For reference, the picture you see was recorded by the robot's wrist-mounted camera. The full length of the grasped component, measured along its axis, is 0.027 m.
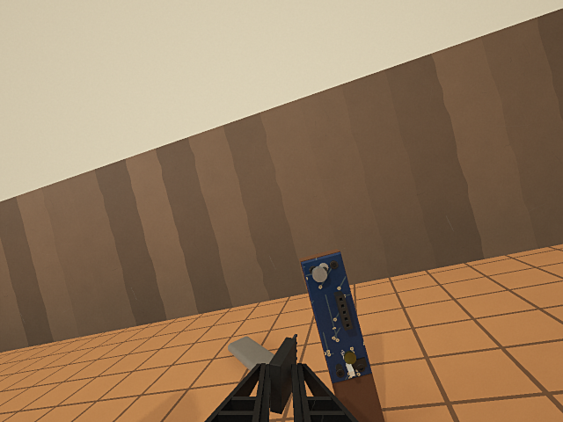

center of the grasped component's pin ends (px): (296, 350)
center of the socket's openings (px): (344, 312)
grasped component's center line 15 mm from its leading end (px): (285, 369)
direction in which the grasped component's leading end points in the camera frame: [0.32, -0.08, 0.94]
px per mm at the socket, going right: 1.9
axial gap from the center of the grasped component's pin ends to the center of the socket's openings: 23.5 mm
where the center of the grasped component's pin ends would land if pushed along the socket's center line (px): (293, 329)

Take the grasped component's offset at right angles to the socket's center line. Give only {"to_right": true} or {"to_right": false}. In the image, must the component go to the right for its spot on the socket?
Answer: {"to_right": true}

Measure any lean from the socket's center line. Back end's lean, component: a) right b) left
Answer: b

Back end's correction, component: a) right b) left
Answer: a

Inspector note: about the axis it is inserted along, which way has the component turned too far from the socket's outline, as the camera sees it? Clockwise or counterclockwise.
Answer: clockwise

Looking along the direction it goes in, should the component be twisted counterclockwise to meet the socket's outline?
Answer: Yes.
